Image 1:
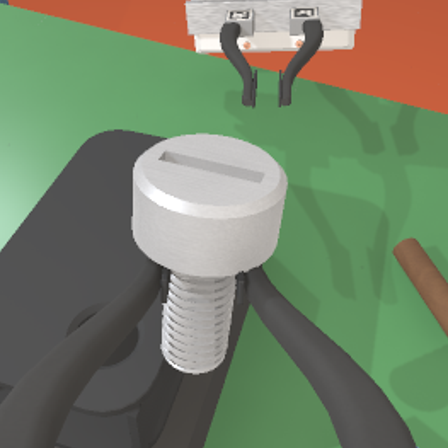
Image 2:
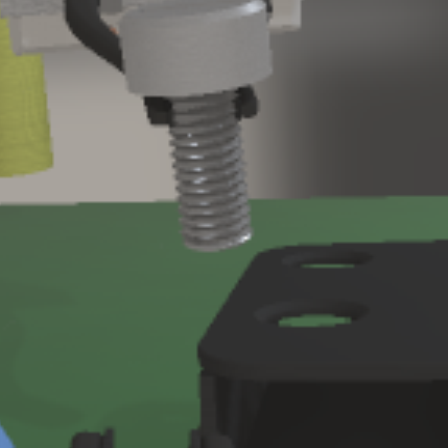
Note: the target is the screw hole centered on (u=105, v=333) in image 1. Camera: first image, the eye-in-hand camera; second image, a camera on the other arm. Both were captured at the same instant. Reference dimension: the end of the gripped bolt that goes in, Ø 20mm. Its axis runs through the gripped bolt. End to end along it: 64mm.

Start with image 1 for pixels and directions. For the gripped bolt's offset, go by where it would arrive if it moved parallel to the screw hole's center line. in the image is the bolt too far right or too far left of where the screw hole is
too far right
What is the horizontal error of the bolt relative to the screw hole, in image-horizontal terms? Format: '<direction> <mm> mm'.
right 26.4 mm
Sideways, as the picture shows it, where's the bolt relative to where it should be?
Too far right
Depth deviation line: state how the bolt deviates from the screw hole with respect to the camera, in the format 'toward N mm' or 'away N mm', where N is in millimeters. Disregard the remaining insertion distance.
toward 14.3 mm
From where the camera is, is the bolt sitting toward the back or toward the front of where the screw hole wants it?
front
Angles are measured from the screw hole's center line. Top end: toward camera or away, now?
away
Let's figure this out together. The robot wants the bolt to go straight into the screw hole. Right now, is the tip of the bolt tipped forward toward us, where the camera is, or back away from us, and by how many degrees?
Forward toward us, 9.0 degrees.
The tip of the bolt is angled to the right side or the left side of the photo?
It is angled to the left side.
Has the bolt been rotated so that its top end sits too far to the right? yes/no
yes
